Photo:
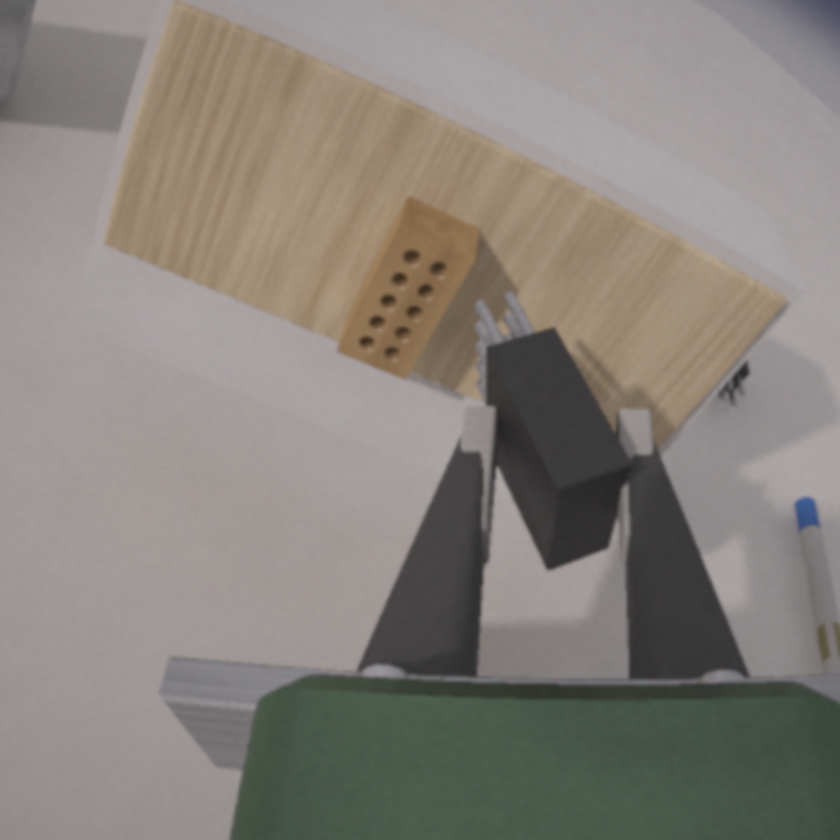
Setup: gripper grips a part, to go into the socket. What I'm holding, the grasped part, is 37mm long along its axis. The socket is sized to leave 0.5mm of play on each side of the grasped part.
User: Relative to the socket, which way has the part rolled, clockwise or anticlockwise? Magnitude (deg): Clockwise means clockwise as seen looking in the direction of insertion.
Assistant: 29 degrees anticlockwise
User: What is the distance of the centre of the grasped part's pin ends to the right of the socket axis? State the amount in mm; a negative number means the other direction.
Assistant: 16.7
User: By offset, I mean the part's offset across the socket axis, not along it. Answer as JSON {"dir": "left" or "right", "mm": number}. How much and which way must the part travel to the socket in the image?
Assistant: {"dir": "left", "mm": 16.7}
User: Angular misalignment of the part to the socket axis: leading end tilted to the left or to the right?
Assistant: Left
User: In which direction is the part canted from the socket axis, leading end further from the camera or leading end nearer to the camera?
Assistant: Nearer
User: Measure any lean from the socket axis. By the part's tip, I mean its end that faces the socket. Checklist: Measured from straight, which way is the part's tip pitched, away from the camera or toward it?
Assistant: The tip is pitched 10° toward the camera.
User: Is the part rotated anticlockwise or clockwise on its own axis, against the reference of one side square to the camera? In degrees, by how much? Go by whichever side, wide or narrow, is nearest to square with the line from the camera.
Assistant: 17 degrees clockwise
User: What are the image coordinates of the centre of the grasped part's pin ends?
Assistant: (493,341)
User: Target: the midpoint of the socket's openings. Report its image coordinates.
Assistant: (401,308)
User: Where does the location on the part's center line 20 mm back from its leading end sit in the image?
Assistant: (540,431)
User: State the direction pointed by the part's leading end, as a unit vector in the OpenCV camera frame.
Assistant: [-0.42, -0.77, 0.48]
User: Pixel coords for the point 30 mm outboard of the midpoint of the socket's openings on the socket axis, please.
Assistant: (376,420)
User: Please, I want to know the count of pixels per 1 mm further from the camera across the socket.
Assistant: 4.7
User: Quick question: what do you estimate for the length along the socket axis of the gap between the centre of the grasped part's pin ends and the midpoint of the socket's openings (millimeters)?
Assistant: 6.9
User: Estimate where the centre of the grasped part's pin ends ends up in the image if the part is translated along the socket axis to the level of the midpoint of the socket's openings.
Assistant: (495,318)
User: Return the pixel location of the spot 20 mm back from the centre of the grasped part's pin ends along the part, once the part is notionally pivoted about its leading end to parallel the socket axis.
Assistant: (488,418)
